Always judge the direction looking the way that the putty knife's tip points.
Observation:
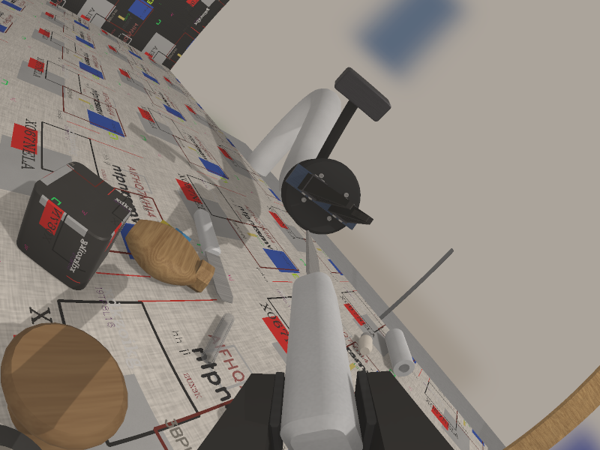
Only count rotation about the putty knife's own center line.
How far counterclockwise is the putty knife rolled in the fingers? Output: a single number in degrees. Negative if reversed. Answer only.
17.6

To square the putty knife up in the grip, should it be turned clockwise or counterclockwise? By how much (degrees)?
clockwise, 17.6°
